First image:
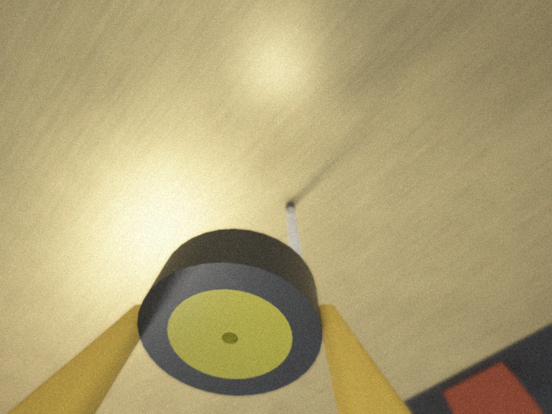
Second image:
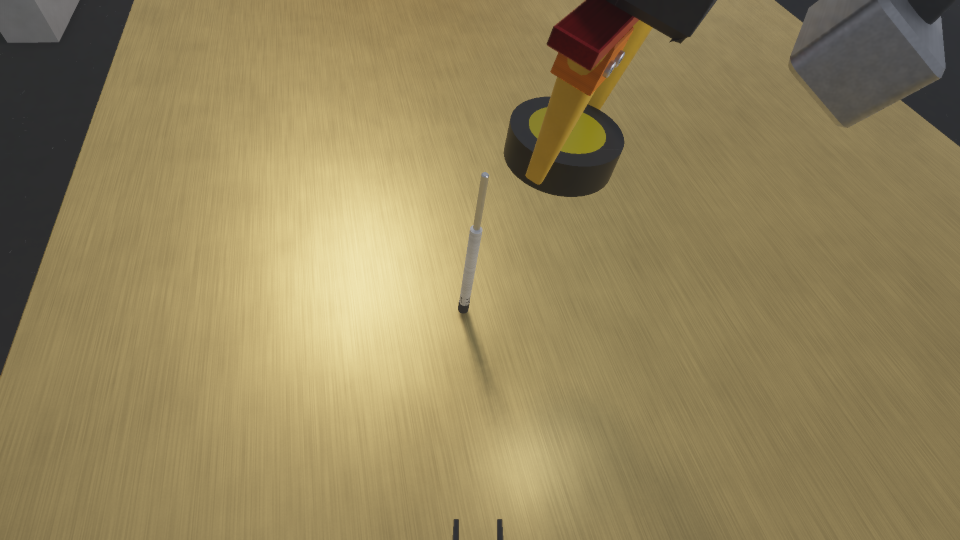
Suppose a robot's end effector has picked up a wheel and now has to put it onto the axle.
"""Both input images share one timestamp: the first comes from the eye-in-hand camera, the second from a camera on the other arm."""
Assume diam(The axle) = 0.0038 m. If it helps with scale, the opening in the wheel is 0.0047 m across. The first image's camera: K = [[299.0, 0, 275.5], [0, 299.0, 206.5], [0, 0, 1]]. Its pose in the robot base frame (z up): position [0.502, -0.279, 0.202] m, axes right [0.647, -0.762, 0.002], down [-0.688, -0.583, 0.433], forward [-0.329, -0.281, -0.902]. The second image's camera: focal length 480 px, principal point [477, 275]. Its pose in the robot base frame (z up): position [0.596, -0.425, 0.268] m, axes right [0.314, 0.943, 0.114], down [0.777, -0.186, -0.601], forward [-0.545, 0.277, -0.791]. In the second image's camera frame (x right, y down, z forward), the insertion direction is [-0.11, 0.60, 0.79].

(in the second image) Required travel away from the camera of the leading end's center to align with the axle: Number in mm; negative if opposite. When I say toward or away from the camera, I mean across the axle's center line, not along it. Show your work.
The second image: leading end at [557, 160], axle at [485, 174]
The first image: leading end at [238, 294], axle at [303, 333]
Let g be the gap along the axis, d the offset away from the second image's camera, and s the offset to the right in the second image
s ≈ 31.8 mm
In the second image it looks 11.7 mm out along the axis: 0.76 g + 0.65 d - 0.06 s = 11.7
In the first image it looks -20.4 mm across the axis (right is positive): -0.98 d - 0.22 s = -20.4
Solving: g = 6.2 mm, d = 13.7 mm
=> -13.7
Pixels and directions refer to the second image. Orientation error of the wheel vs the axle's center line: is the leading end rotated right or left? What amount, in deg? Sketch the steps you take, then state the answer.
Leading end at [557, 160]
10 mm back along its center line: [562, 143]
If it were straight, that would be at [562, 143]
The difference has a component of 0.2 px right
At about 2.17 px/mm, that's 0.2 / 2.17 = 0.1 mm
Its back end leans asin(0.1 / 10) = 1° that way, so its leading end points left
=> 1 deg left
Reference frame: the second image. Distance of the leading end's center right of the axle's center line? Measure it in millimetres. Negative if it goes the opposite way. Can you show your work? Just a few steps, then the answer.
Leading end at [557, 160], axle at [485, 174]
Gap along the axis ≈ 6.2 mm
Pushed straight on, it lands at [554, 170]
Its miss has a component of 66.1 px right
Scale that way ≈ 2.08 px/mm
Offset = 66.1 / 2.08 = 31.8 mm
=> +31.8
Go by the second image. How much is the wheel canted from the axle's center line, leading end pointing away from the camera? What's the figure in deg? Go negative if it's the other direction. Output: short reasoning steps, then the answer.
If it were straight, the wheel would be seen about 53° from end-on
It's seen about 55° from end-on
Its back end leans 55 - 53 = 2° farther from the camera, so its leading end points closer to the camera
=> -2
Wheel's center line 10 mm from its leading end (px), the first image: [234, 317]
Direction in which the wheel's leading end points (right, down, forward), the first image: [0.03, -0.43, 0.90]
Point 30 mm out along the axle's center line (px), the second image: [494, 119]
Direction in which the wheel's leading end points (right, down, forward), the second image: [-0.13, 0.62, 0.77]
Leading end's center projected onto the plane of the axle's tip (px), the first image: [240, 282]
